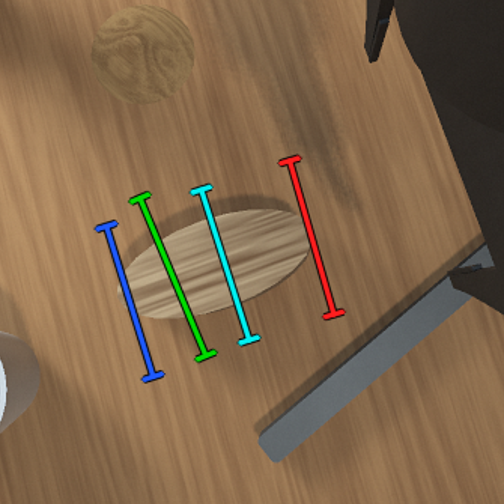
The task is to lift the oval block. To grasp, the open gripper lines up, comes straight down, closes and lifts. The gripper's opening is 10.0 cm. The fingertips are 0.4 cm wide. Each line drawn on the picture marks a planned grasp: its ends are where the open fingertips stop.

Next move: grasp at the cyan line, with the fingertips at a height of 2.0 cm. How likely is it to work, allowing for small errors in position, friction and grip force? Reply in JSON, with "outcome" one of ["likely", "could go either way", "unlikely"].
{"outcome": "likely"}
